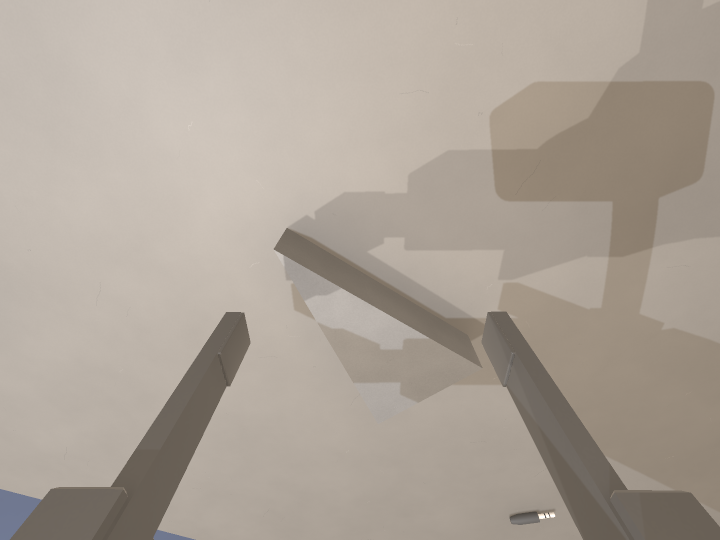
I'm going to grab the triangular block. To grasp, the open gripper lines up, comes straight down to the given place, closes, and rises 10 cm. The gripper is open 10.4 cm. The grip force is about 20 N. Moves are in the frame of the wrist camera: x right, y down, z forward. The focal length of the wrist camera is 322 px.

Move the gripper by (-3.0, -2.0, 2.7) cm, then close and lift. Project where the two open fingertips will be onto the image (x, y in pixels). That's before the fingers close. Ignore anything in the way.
(208, 281) and (406, 280)

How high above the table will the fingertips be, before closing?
1.0 cm

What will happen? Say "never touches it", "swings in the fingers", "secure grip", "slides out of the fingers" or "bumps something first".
secure grip

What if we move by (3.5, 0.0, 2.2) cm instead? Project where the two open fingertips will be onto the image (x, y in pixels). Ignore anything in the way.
(331, 320) and (536, 319)

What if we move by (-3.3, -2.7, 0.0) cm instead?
(173, 266) and (408, 265)

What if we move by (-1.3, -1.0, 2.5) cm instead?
(240, 299) and (440, 298)
